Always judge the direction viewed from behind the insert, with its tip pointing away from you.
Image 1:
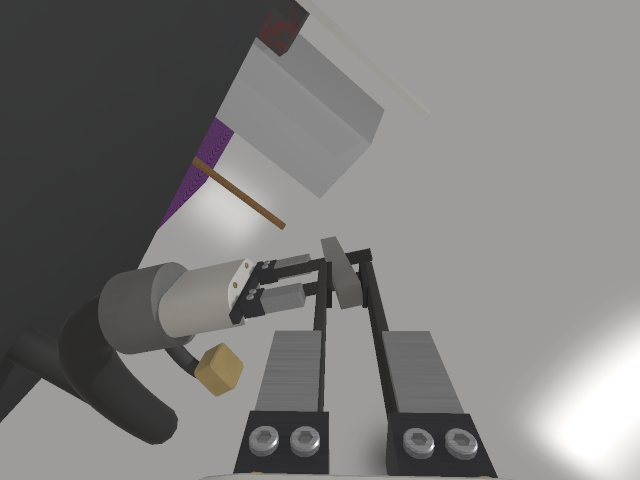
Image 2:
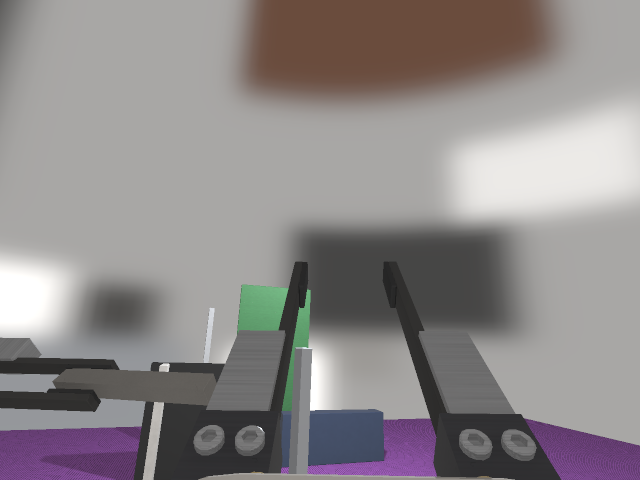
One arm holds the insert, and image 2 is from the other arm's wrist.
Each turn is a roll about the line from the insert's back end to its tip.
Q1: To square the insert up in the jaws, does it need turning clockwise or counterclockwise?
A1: Clockwise
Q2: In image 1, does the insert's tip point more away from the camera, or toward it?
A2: Away
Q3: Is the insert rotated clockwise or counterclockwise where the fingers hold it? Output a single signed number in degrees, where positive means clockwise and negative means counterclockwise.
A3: -11
